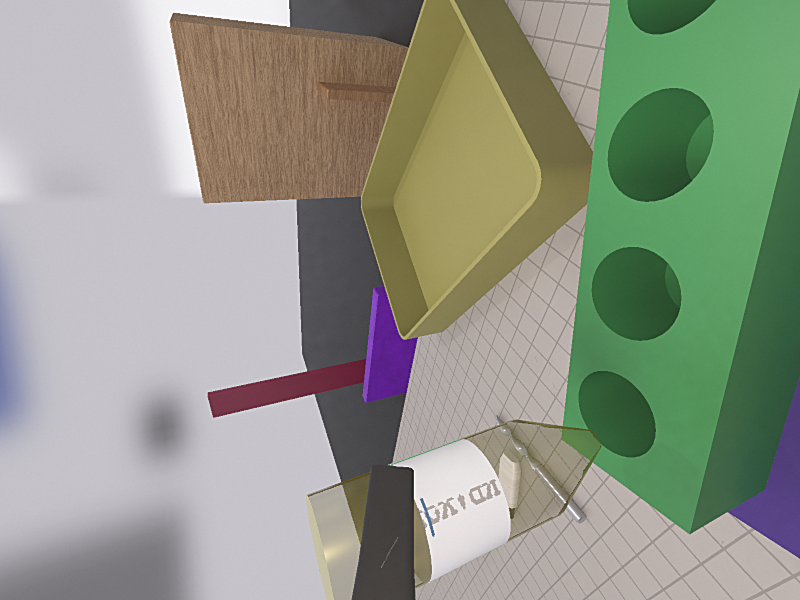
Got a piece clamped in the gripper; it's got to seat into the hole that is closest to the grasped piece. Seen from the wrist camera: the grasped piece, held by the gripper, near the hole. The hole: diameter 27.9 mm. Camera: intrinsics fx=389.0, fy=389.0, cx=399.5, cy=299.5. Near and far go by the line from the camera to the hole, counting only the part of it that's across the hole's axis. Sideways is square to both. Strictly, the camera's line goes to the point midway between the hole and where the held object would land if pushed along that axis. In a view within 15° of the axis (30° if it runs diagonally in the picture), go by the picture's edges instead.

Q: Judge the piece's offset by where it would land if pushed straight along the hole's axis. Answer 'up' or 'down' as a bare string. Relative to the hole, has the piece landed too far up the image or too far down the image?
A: down

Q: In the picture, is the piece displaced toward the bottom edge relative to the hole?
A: Yes

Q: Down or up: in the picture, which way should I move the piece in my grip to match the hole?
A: up

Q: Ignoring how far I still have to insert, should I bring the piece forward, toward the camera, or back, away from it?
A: I should bring it back.

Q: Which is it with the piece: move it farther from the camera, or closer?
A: Move it farther from the camera, 3.2 mm.

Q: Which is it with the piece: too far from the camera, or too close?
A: Too close to the camera, 3.2 mm.
